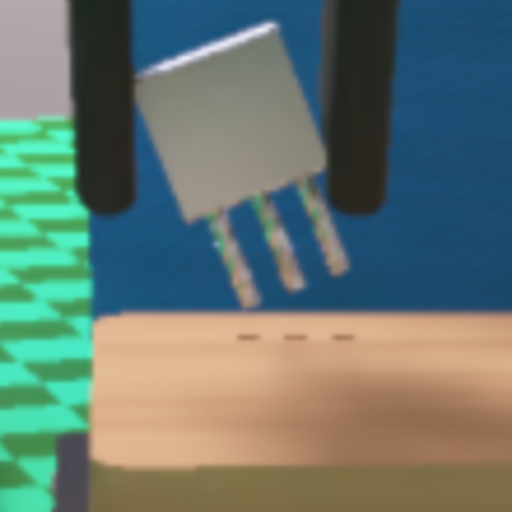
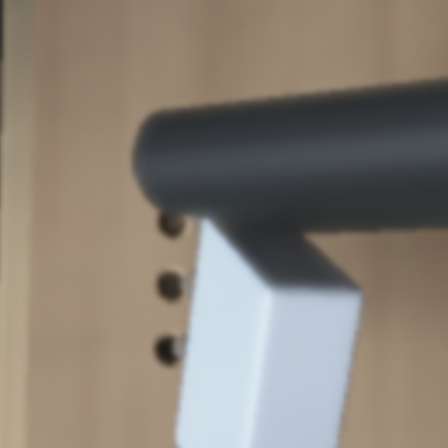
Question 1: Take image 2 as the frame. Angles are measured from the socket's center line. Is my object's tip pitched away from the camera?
Yes.
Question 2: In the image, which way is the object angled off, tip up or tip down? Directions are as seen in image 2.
Tip up
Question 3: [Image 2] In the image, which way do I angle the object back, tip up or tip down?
Tip down
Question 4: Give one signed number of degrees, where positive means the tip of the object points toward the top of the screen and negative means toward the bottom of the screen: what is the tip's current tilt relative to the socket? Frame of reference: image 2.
20
